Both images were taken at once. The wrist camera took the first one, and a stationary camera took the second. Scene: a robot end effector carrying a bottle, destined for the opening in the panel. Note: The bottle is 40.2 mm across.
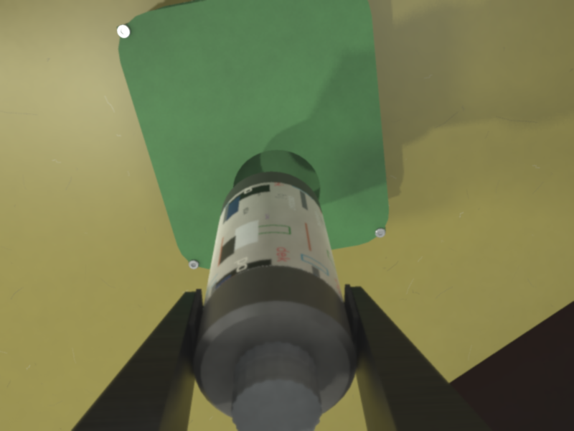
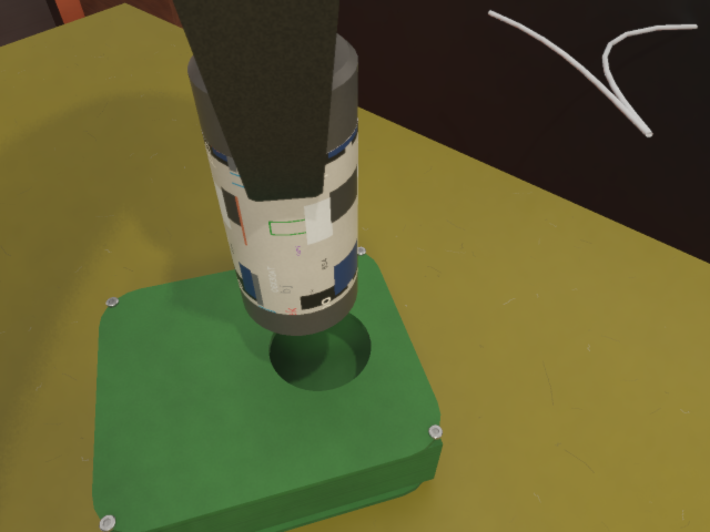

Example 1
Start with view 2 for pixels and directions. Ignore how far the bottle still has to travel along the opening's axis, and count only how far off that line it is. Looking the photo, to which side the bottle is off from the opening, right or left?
Left

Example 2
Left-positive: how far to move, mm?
-5.4 mm

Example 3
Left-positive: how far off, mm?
5.4 mm

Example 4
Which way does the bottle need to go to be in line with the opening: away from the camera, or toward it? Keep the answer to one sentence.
It needs to go away from the camera.
